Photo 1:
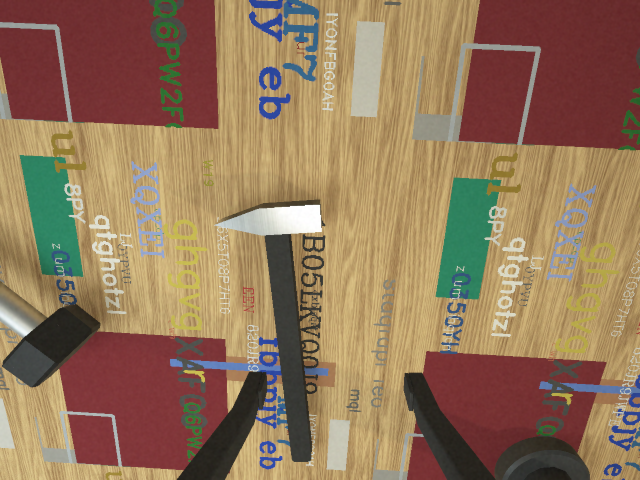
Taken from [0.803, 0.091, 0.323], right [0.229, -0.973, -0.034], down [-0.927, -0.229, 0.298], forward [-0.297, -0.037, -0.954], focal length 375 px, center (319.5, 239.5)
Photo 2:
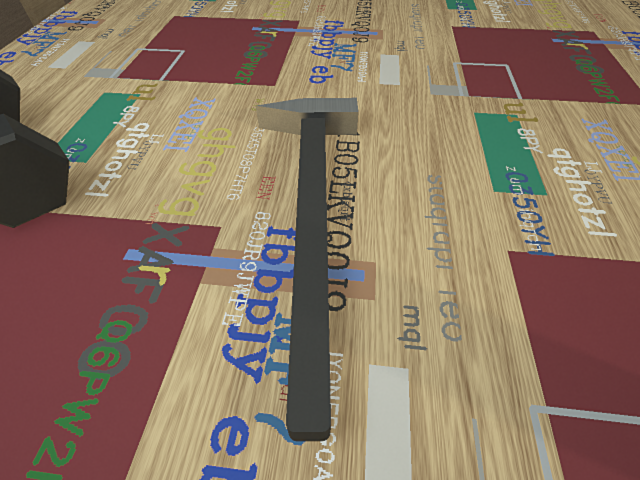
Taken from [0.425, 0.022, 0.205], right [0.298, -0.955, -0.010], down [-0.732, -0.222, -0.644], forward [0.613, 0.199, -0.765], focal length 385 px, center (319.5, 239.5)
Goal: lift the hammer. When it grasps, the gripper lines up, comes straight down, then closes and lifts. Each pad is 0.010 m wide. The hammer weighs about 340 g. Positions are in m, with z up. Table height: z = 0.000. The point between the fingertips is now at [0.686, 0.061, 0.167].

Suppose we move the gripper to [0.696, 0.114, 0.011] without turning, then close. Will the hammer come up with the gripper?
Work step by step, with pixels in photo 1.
Open fingertips: [240, 241] and [316, 241]
Their height above the table: 0.011 m
Way in: clear.
The fingers overlap it by 0.006 m from their tips.
Width at the pads: 0.020 m
Once gripped, the pads press on it head-on.
Weight: about 340 g
Center of mass: [281, 241], 0.003 m horizontally from the middle of where it's gripped
The pads can hold that.
Answer: Yes
